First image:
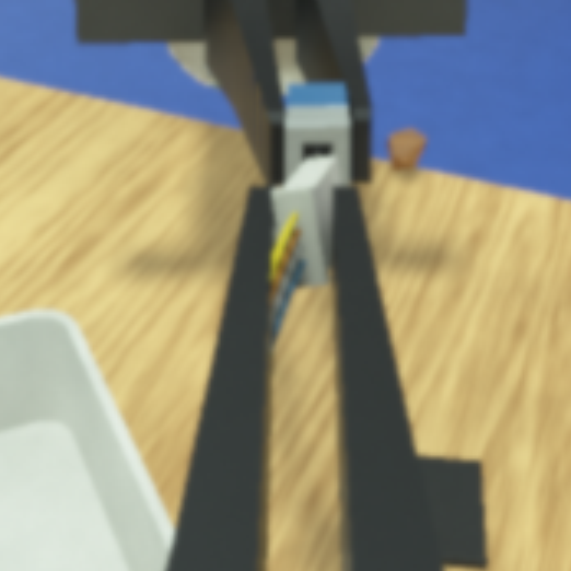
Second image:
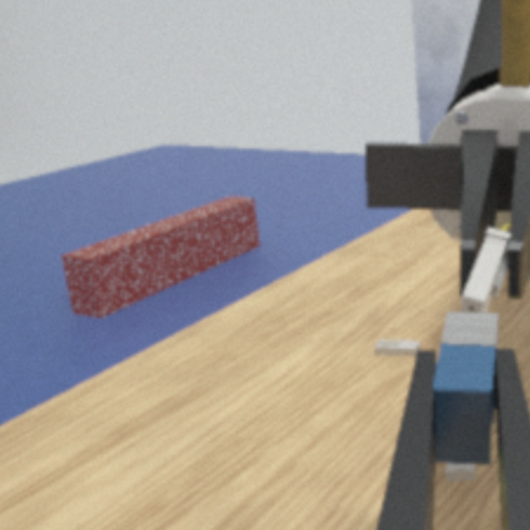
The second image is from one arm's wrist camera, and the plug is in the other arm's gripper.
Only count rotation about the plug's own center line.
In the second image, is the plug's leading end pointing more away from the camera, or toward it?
toward
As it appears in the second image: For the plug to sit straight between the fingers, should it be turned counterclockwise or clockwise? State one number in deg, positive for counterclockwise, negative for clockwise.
10
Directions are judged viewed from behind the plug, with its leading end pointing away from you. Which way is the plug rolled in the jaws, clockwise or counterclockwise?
counterclockwise
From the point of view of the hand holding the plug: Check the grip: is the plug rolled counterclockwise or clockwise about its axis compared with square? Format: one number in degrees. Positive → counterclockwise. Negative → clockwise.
10
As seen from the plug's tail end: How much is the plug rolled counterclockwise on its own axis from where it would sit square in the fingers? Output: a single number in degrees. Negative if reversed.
10
